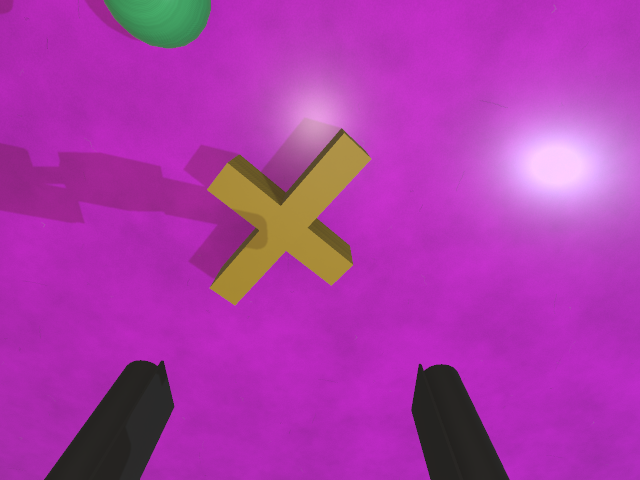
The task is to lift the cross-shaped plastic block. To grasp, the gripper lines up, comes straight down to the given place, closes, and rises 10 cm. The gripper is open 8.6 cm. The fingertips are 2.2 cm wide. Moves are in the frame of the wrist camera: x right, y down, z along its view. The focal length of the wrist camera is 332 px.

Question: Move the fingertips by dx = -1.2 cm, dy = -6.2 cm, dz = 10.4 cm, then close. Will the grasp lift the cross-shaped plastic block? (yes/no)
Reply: yes
